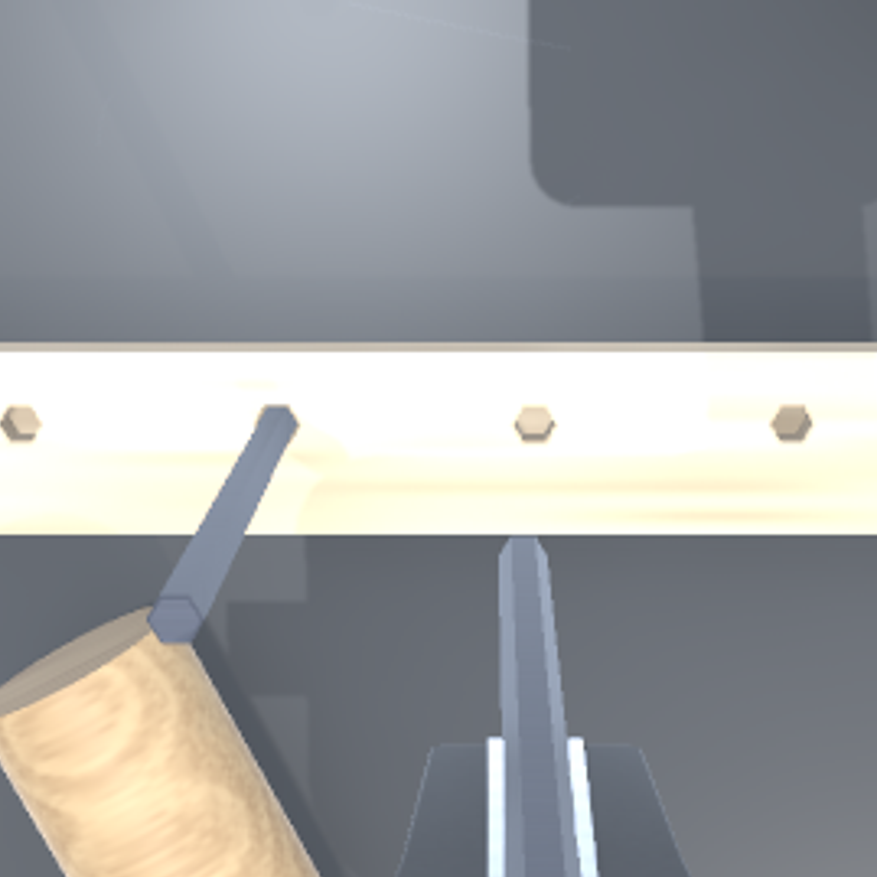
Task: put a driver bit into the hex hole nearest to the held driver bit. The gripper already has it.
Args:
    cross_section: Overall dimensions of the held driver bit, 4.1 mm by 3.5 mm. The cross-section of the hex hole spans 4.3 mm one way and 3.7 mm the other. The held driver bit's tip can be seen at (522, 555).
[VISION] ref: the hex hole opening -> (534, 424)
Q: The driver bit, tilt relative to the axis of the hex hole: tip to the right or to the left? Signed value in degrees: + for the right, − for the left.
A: 0
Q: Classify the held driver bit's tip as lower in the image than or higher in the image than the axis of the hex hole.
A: lower
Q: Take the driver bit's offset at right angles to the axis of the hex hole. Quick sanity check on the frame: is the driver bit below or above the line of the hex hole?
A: Below
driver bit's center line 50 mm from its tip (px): (535, 760)
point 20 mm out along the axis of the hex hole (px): (539, 465)
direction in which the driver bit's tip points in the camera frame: [0.00, -0.19, 0.98]
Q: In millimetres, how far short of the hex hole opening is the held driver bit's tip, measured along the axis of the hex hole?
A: Unclear from nearly end-on: roughly 25 to 47 mm. A side view would settle it.
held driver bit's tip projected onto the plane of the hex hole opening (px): (516, 458)
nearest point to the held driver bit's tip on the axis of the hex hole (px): (544, 515)
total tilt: 0 degrees
